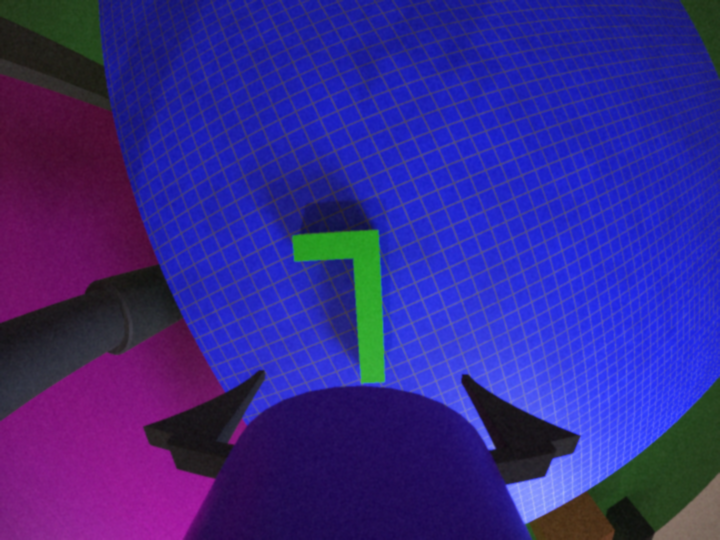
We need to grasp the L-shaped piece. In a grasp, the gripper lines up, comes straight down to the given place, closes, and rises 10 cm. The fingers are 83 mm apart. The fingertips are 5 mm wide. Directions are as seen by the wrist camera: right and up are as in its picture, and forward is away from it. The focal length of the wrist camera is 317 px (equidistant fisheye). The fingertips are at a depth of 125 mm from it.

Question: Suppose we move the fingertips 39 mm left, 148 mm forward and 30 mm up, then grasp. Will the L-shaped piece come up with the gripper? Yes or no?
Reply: No

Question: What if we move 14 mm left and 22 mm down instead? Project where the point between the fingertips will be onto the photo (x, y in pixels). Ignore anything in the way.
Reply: (330, 425)

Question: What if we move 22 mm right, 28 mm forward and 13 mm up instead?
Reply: (407, 335)

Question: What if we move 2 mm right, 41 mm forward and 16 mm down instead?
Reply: (366, 381)

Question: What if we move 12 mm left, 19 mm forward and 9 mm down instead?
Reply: (337, 384)
